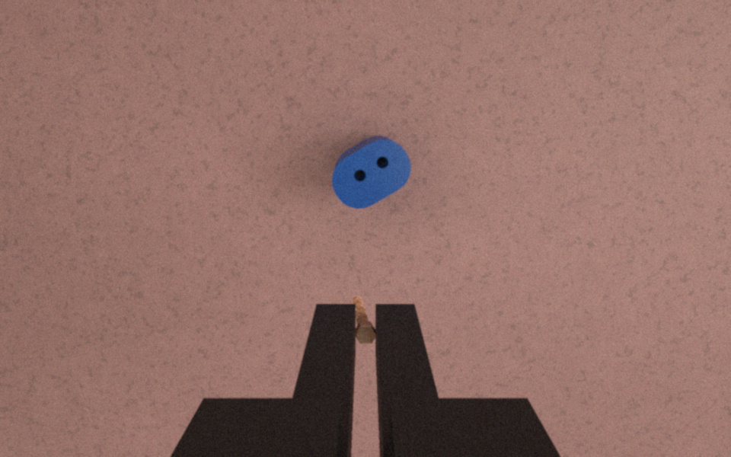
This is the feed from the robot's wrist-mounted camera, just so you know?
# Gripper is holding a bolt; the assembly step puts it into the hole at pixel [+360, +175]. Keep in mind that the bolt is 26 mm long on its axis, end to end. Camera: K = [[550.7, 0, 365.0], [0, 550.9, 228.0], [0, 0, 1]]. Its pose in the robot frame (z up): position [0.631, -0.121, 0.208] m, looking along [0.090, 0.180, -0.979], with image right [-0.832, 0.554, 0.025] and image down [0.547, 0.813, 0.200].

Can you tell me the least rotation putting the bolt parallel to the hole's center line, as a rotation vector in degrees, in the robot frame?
[2, 4, 0]

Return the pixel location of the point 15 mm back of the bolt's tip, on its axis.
x=361, y=319

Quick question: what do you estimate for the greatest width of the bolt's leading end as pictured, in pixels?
10

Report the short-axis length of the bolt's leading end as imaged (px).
10

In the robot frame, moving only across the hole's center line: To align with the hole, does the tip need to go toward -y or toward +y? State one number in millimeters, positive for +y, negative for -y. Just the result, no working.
-27

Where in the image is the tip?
x=357, y=301

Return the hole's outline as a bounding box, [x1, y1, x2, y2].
[354, 169, 365, 181]

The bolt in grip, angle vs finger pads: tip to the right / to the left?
left

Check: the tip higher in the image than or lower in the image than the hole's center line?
lower

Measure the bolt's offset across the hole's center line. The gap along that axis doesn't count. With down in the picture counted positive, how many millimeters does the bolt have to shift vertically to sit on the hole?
-34 mm

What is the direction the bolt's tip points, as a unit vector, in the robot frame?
[0.07, -0.03, -1.00]

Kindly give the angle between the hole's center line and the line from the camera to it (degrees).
6

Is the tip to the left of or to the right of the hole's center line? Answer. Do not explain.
left

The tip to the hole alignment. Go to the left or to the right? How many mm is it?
1 mm right

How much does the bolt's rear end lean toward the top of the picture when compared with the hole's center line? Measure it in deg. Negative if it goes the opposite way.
1

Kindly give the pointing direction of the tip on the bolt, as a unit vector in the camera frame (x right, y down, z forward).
[-0.10, -0.19, 0.98]

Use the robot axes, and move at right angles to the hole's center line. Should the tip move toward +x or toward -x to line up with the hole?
-x

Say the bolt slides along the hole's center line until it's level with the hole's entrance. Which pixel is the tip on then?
x=356, y=280

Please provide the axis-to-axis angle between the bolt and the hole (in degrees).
4
